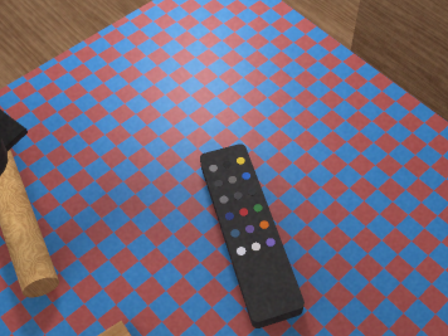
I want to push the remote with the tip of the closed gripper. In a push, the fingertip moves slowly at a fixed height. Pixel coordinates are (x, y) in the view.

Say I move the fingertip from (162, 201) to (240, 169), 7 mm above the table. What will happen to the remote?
It slides, and turns clockwise by about 25° (seen from above).

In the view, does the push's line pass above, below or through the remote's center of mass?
Above it

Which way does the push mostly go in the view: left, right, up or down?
right
